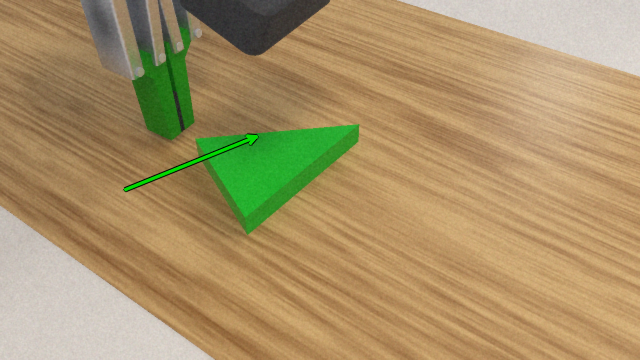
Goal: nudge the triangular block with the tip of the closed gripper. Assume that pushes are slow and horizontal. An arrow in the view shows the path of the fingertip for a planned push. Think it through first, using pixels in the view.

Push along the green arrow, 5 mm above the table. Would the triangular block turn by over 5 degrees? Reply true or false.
Center of mass: [268, 166]
Path: [125, 189] to [256, 136]
Looking along the push, its line passes 26 mm left of the center of mass.
Pushing on the left turns it clockwise.
Answer: true
